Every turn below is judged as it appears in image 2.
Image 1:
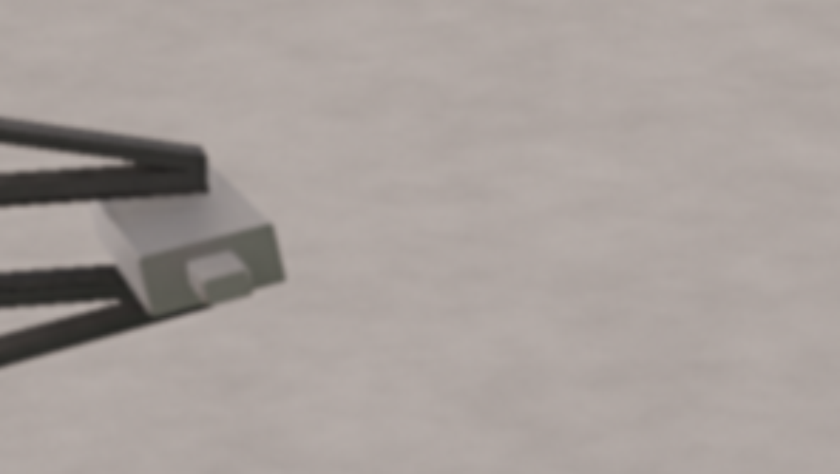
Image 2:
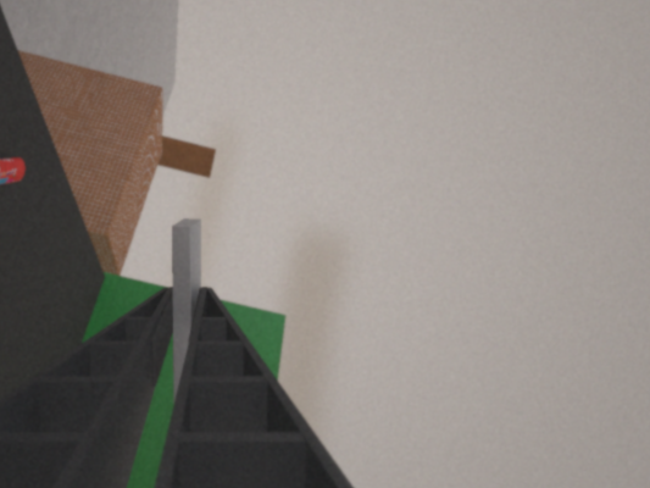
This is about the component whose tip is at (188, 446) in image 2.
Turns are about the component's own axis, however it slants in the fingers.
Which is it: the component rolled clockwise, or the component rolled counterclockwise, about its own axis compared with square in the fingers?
Clockwise

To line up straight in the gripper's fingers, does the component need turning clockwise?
No

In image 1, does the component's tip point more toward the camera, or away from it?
Toward
